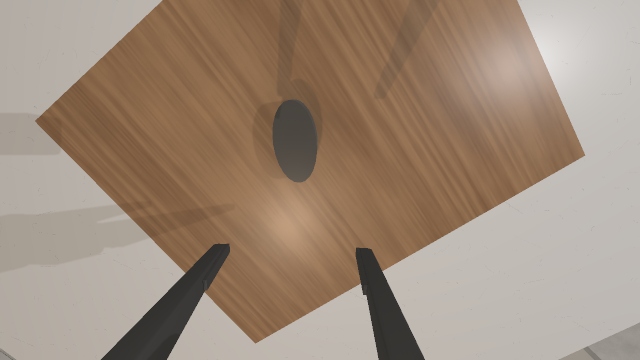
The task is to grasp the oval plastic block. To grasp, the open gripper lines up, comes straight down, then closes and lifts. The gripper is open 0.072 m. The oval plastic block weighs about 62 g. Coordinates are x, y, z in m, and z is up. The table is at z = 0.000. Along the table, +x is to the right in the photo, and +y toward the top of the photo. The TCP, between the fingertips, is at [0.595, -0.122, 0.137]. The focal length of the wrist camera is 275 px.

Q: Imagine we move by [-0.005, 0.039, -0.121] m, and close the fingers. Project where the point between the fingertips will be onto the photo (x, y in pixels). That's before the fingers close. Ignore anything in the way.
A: [300, 145]

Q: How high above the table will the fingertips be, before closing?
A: 0.016 m

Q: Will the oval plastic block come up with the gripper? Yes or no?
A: Yes

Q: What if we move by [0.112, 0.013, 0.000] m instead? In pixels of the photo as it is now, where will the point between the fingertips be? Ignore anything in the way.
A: [493, 230]

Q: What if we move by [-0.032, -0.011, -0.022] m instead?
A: [249, 244]

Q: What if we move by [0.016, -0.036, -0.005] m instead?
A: [321, 296]

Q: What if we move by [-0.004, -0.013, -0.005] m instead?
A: [288, 262]
